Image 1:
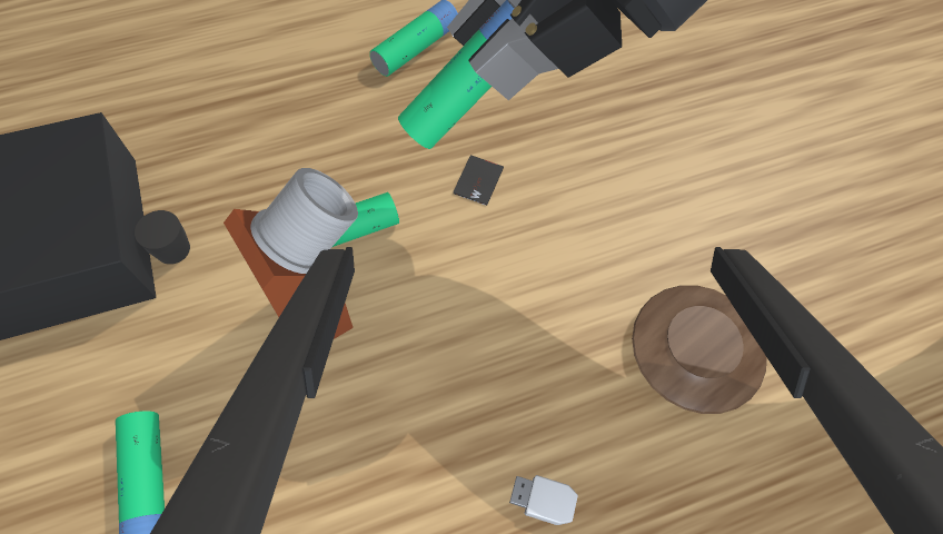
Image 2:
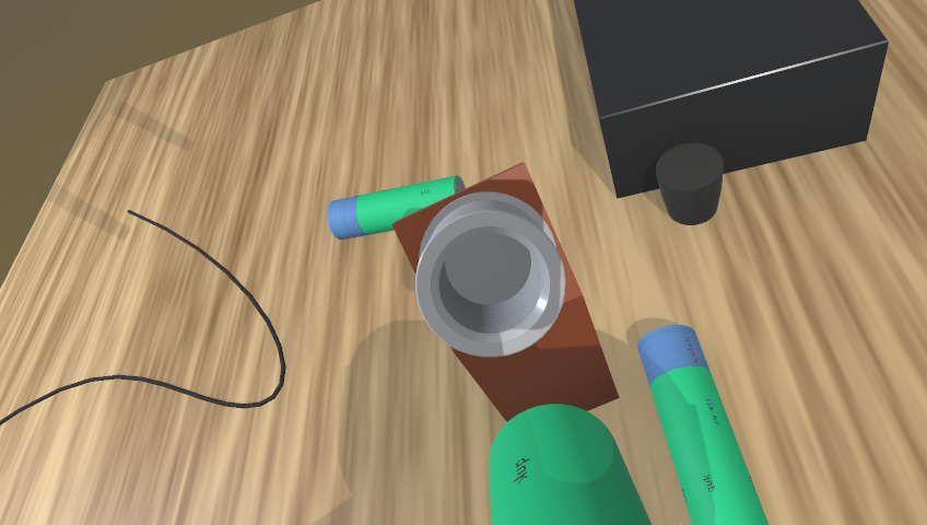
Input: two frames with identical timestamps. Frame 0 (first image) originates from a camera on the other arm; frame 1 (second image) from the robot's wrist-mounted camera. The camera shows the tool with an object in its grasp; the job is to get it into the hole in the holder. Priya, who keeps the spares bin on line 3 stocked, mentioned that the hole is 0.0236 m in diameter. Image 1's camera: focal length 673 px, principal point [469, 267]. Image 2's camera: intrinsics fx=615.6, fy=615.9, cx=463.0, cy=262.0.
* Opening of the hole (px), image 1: [327, 194]
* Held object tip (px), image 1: [414, 132]
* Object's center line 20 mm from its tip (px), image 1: [444, 101]
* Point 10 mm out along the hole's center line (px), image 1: [340, 178]
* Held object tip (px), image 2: [553, 462]
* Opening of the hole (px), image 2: [490, 285]
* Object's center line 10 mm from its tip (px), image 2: [562, 500]
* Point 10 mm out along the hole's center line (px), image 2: [491, 295]
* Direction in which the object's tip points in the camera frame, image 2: [0.01, -0.24, 0.97]
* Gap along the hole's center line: 43.7 mm
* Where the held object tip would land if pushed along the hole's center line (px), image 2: [530, 368]
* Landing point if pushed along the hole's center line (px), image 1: [358, 198]

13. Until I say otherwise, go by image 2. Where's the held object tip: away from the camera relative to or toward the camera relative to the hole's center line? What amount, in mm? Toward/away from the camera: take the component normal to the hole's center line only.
21.0 mm away

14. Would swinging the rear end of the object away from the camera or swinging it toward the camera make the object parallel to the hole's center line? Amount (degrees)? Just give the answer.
4° toward

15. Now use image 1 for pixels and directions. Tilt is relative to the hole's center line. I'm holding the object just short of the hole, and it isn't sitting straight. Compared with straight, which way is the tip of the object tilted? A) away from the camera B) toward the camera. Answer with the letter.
B

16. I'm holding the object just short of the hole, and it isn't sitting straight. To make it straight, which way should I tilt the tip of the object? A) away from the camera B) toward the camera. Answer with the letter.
A
